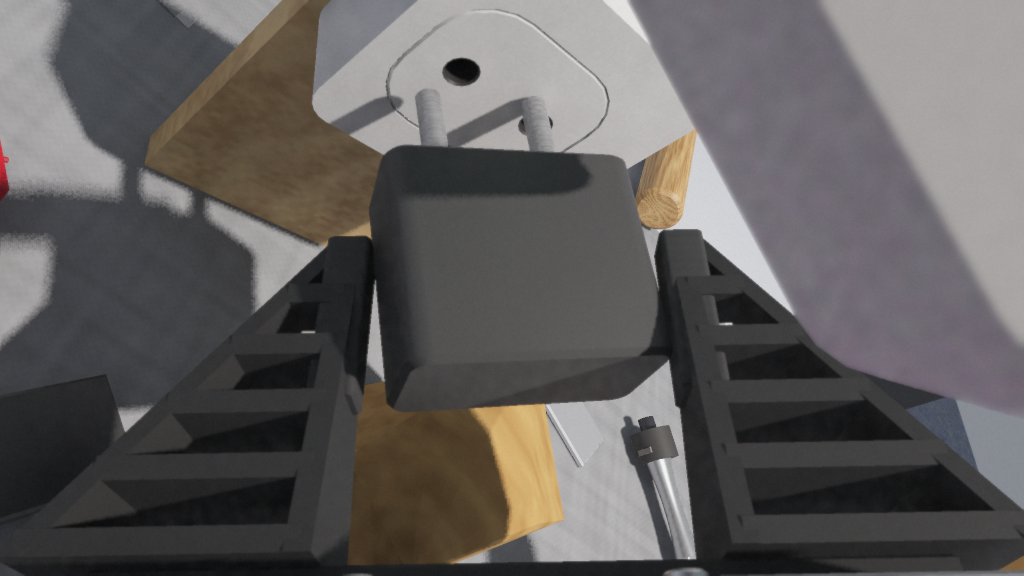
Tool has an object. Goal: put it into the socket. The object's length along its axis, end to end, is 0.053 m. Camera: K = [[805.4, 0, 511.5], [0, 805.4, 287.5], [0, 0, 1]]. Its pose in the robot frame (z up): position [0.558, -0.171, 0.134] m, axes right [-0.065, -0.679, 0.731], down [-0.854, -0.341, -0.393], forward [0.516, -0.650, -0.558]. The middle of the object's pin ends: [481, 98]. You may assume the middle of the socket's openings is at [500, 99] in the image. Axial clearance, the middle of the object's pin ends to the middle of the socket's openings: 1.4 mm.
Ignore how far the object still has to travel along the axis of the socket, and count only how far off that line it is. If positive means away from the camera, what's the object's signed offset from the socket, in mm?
-2.1 mm

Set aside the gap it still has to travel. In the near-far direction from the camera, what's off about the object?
It's too near the camera.

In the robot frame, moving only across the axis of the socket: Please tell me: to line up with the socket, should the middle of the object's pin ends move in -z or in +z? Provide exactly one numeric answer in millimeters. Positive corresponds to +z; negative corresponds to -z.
1.1

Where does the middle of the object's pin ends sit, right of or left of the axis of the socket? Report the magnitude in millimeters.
Left, 3.3 mm

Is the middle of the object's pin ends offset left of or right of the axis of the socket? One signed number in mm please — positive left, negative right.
3.3

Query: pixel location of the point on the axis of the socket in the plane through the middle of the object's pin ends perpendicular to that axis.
[500, 105]

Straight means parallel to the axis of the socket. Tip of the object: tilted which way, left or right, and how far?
5° to the left

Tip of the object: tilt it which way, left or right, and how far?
5° to the right

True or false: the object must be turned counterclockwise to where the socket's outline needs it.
False

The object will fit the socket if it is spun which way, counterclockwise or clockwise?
clockwise

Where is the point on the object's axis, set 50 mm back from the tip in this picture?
[528, 366]

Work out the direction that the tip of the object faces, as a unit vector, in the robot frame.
[0.99, 0.13, 0.00]

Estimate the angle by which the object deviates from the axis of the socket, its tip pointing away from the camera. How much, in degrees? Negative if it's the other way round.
-5

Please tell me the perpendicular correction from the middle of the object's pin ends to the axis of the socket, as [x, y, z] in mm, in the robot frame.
[0.0, -3.8, 1.1]

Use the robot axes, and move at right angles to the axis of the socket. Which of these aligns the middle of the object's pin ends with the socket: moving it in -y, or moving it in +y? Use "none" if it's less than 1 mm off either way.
-y

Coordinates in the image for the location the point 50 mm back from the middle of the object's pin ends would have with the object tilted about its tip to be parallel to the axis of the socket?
[497, 357]

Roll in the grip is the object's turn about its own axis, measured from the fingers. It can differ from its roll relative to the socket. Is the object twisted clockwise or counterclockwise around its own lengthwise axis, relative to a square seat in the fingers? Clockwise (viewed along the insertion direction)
Clockwise

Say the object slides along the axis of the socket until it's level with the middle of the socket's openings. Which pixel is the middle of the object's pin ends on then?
[480, 92]
